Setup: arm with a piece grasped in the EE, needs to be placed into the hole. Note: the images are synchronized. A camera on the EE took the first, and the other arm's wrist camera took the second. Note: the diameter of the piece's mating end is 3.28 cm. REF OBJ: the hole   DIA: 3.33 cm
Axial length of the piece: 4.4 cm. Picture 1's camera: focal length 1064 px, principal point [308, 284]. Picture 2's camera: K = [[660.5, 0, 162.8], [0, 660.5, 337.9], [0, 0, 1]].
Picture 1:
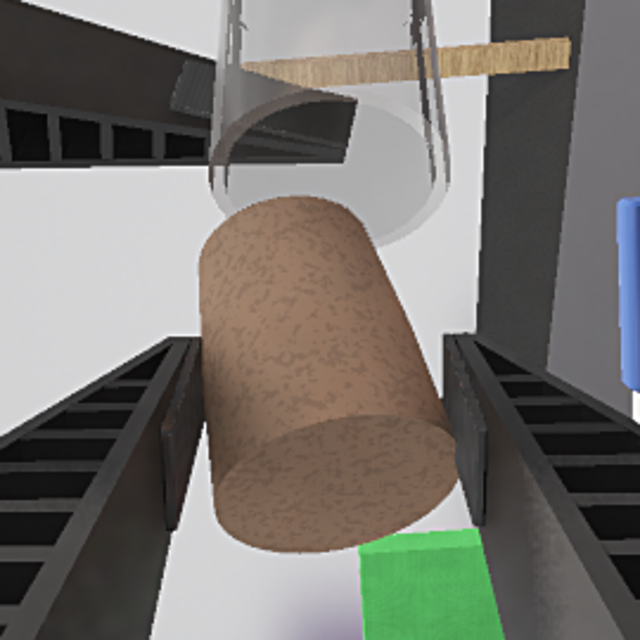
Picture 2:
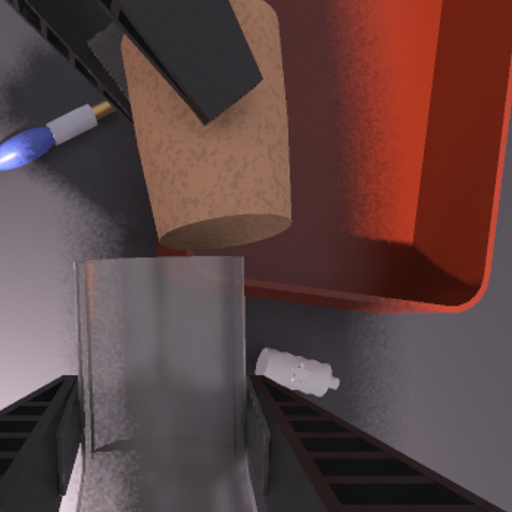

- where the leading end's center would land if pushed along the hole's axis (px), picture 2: [225, 257]
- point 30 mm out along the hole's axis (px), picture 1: [333, 336]
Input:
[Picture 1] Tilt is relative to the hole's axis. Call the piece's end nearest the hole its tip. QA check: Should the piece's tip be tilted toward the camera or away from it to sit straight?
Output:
The tip should be tilted 4° toward the camera.
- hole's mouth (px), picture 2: [158, 260]
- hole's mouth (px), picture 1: [329, 179]
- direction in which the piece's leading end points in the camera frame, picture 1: [-0.19, -0.73, 0.65]
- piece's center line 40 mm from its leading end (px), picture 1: [334, 465]
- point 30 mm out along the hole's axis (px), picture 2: [155, 123]
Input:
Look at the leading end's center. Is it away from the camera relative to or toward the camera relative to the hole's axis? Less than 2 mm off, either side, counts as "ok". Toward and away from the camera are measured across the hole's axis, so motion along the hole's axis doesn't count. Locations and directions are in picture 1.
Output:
away
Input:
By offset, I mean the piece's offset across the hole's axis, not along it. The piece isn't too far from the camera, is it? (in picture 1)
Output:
Yes, it is.
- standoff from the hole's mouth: 5.1 mm
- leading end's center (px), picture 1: [284, 259]
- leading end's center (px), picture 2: [224, 233]
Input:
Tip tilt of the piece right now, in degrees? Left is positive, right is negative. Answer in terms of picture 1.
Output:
+11°
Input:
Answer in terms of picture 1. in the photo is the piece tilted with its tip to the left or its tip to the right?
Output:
left
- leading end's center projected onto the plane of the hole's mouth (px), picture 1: [285, 235]
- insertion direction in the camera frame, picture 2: [0.03, 1.00, 0.09]
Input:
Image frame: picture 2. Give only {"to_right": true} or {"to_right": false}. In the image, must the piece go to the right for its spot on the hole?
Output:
{"to_right": false}
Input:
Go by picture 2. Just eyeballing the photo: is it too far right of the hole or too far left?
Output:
It's too far right.
